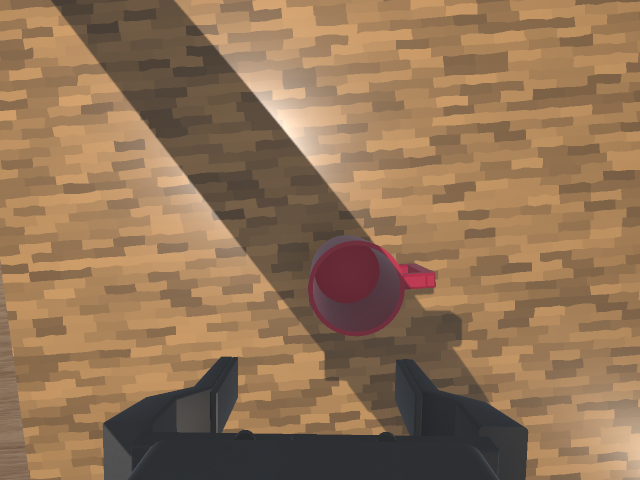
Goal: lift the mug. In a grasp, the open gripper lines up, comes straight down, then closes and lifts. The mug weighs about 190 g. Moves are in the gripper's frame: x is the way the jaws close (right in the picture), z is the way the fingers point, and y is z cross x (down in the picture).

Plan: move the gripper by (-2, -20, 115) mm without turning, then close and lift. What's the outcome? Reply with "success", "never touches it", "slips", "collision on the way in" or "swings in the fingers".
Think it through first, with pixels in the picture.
Open fingertips: (273, 277) and (358, 278)
Their height above the table: 85 mm
Way in: clear.
The fingers overlap it by 3 mm from their tips.
Width at the pads: 7 mm
Once gripped, the pads press on it head-on.
Weight: about 190 g
Center of mass: (357, 276), 40 mm horizontally from the middle of where it's gripped
The pads can hold that.
Answer: success

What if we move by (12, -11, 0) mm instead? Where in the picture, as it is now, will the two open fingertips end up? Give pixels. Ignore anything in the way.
(267, 349) and (424, 352)

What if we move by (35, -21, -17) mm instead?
(326, 343) and (507, 346)

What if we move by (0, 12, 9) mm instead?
(243, 394) and (389, 396)

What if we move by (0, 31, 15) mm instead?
(246, 427) and (385, 429)

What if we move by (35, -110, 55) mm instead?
(327, 135) and (443, 137)

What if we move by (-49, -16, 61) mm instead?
(179, 299) and (287, 300)

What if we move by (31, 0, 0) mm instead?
(314, 378) and (471, 380)

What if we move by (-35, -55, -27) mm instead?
(104, 242) and (306, 245)
